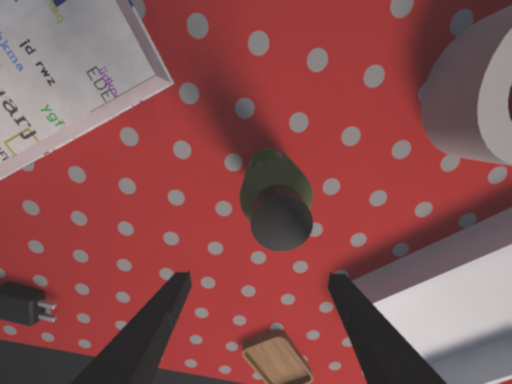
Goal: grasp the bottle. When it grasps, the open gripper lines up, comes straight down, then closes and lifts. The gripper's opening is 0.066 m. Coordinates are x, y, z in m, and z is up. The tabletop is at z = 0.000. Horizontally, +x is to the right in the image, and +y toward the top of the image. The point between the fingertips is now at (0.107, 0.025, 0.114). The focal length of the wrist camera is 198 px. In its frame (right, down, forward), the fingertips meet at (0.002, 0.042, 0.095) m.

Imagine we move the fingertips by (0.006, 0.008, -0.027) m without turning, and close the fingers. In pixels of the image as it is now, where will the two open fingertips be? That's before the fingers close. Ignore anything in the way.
(214, 234) and (324, 235)

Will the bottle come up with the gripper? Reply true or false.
false

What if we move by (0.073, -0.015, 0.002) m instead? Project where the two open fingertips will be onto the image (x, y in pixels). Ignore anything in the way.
(339, 307) and (476, 309)

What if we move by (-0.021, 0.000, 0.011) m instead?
(135, 295) and (287, 297)

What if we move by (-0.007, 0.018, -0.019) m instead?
(186, 226) and (308, 226)

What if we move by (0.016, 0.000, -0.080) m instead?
(239, 211) and (316, 211)

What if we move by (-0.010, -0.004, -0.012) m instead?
(181, 267) and (302, 268)

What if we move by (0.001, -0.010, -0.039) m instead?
(212, 248) and (309, 249)

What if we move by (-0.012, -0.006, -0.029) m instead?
(187, 253) and (292, 253)
